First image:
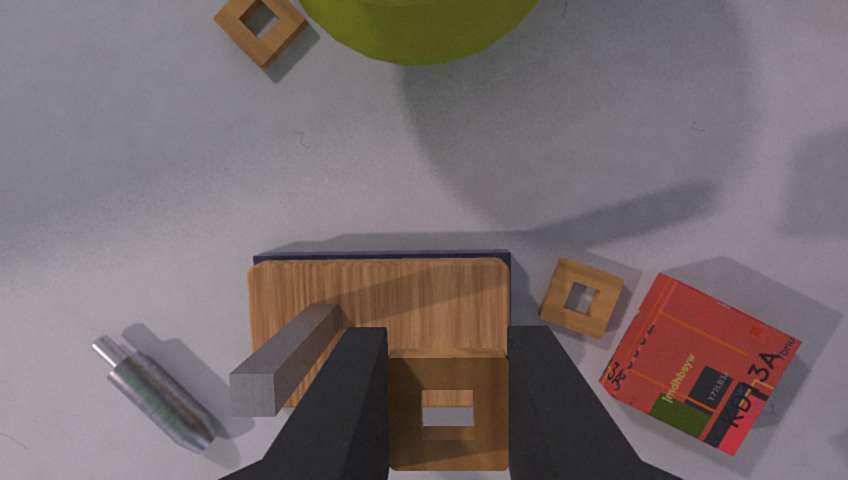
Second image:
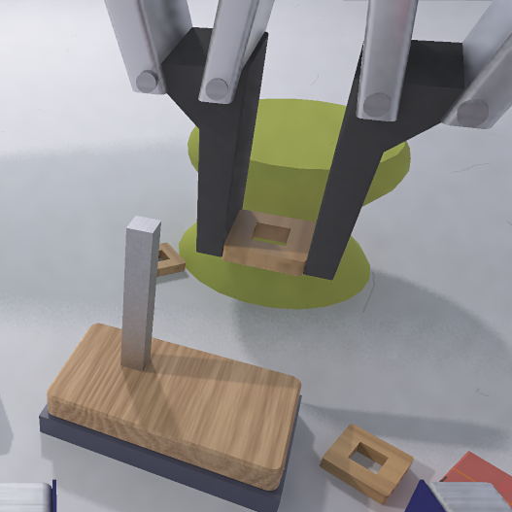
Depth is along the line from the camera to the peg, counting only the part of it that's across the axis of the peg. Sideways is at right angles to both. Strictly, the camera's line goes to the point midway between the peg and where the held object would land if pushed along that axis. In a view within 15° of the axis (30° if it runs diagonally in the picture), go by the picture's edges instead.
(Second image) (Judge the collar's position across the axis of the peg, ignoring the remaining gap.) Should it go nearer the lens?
No
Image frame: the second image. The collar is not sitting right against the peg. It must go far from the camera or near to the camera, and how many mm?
Far from the camera, by 7.4 mm.
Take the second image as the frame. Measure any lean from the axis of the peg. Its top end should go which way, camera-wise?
Away from the camera.
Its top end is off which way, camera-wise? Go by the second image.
Toward the camera.
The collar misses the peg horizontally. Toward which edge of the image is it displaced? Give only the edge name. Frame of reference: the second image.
right
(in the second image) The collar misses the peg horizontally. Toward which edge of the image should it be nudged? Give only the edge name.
left
